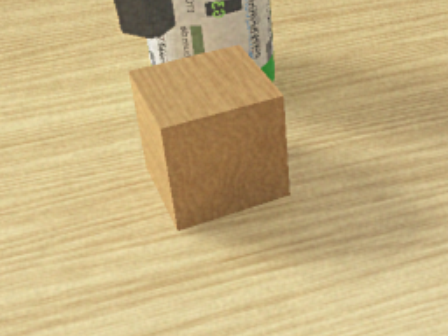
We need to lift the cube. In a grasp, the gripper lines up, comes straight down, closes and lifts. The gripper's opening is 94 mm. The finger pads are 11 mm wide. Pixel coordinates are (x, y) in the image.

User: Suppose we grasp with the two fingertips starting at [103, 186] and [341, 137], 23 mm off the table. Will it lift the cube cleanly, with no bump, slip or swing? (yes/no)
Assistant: yes
